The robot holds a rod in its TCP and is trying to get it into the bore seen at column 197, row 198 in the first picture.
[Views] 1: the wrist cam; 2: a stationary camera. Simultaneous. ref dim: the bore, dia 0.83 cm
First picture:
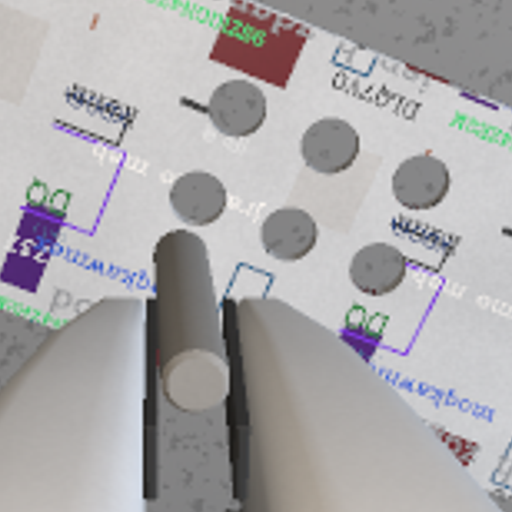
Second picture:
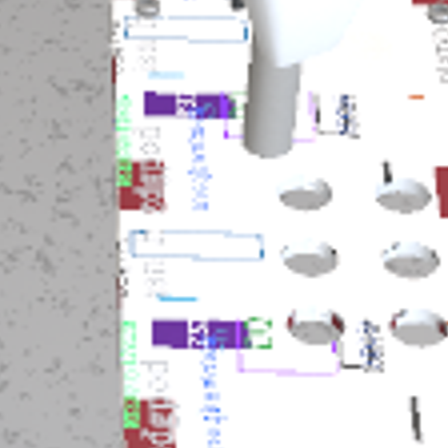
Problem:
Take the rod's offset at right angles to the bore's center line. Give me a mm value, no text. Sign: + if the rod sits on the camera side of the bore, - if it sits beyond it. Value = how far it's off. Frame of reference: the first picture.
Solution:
-5.2
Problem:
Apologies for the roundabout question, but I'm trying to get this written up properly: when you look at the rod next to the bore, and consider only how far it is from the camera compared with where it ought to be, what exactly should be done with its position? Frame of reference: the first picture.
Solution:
Move it closer to the camera
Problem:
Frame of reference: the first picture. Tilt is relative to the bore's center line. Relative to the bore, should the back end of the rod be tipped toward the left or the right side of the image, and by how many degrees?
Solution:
Toward the left side, 2 degrees
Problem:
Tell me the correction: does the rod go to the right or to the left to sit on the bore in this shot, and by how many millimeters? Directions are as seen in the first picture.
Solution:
To the right, 3.0 millimeters
